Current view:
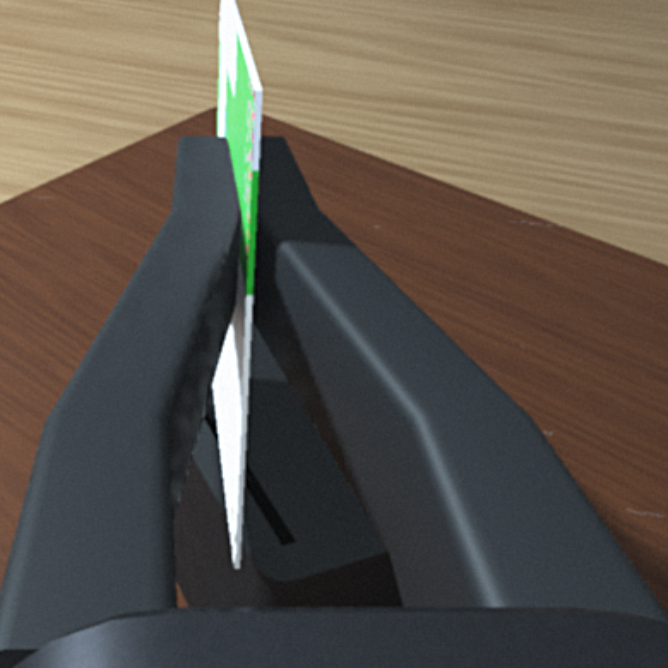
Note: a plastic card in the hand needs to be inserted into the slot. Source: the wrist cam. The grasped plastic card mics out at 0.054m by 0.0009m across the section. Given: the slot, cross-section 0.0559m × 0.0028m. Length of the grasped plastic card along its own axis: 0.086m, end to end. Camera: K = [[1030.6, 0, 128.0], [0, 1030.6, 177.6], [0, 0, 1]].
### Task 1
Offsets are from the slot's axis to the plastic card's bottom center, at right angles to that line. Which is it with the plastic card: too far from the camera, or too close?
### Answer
Too close to the camera, 8 mm.
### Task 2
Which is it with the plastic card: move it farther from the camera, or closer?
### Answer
Move it farther from the camera, 8 mm.
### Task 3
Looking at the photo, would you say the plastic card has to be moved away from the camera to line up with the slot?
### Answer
Yes
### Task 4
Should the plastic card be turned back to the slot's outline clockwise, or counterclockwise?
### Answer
counterclockwise
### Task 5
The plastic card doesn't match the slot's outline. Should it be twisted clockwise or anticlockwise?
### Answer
anticlockwise
